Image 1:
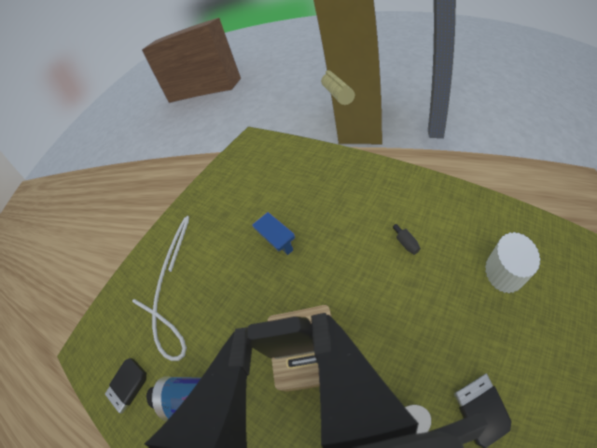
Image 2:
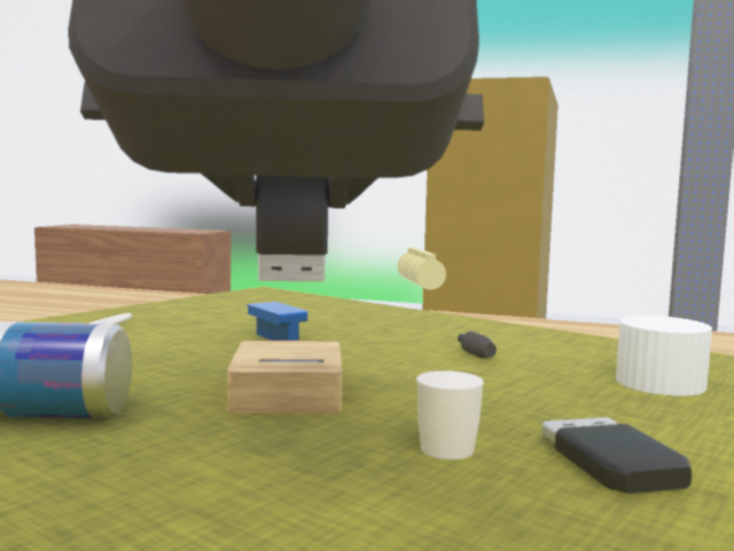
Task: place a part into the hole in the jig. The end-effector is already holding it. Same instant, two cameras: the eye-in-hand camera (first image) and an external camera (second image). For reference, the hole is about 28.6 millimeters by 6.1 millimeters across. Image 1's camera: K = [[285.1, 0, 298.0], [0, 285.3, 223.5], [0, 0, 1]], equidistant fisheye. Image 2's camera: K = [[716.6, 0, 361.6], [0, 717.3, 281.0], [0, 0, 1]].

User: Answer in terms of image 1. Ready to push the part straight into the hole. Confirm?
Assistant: Yes. It's lined up and straight, so guide it straight in.
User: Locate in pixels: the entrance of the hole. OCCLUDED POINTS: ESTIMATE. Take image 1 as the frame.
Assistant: [307, 360]
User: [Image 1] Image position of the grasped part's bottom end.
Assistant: [297, 350]
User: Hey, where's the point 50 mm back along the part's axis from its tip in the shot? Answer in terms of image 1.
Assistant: [273, 328]
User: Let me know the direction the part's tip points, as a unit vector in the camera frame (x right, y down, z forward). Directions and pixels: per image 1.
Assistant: [0.20, 0.59, 0.78]
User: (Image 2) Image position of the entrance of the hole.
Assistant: [291, 360]
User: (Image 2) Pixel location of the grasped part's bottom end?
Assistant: [291, 280]
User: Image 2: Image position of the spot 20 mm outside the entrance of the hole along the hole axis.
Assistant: [291, 315]
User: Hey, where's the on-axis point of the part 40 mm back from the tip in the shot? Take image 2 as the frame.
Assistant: [292, 185]
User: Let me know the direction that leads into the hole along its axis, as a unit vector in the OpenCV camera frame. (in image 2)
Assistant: [-0.02, 0.99, 0.14]
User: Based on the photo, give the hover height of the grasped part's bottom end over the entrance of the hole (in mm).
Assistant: 35 mm
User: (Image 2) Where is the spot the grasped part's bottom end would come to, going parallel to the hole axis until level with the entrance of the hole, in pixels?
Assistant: [291, 360]
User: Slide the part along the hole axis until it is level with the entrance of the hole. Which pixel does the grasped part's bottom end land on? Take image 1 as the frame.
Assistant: [307, 360]
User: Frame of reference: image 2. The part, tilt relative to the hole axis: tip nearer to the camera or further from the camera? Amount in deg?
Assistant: 0°
